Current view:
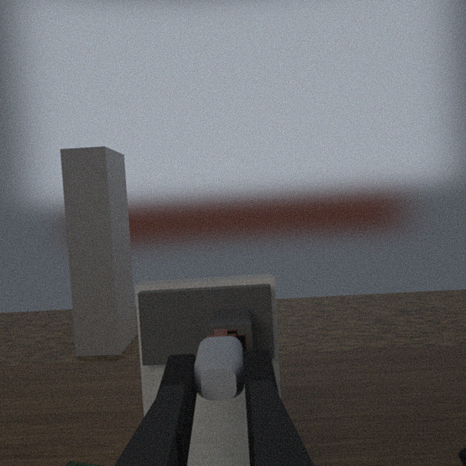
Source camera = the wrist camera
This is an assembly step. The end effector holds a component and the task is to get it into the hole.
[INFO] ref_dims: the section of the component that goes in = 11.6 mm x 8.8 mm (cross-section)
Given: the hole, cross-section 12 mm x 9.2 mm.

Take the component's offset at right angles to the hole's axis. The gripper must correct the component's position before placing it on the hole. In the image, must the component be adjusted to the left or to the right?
To the right

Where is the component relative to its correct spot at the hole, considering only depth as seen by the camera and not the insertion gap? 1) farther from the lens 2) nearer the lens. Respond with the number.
2

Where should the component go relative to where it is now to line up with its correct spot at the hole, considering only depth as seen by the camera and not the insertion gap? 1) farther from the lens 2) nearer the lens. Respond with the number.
1
